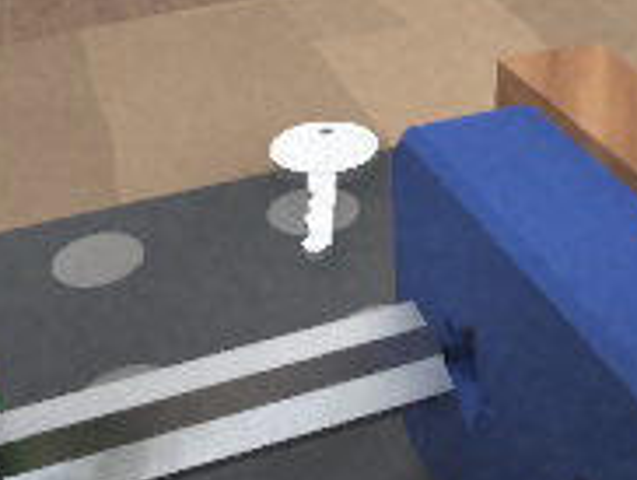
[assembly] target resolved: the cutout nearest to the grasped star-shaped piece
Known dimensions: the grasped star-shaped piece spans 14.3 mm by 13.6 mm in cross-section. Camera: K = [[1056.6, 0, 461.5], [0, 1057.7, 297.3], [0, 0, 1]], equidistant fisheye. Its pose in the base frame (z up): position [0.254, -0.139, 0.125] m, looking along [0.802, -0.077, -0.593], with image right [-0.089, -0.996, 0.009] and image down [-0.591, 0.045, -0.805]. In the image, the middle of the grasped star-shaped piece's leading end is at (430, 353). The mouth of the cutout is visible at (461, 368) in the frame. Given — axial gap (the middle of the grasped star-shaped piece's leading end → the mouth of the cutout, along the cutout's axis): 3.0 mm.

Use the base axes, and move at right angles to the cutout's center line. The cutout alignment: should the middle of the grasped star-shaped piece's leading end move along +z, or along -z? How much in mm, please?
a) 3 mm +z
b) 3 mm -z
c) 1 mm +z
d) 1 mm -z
d
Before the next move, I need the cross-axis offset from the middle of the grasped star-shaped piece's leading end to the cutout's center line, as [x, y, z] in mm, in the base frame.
[-3.0, -1.1, -1.3]
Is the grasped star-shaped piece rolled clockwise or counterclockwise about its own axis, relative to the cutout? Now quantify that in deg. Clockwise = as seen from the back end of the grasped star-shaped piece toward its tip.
2° clockwise
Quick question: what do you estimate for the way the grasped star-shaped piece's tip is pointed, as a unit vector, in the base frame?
[0.35, -0.94, 0.00]
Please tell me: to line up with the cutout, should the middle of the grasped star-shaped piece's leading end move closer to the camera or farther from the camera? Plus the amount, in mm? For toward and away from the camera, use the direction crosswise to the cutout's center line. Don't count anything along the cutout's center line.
1 mm closer
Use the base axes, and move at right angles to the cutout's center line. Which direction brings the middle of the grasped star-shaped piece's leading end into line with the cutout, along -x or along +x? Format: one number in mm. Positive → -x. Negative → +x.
+3
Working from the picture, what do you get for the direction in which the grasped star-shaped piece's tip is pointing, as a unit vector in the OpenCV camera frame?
[0.90, -0.25, 0.35]
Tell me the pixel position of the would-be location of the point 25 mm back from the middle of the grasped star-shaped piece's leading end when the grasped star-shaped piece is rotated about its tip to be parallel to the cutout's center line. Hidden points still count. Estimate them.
(250, 404)
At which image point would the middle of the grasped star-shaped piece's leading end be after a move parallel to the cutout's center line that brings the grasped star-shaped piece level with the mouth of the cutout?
(450, 347)
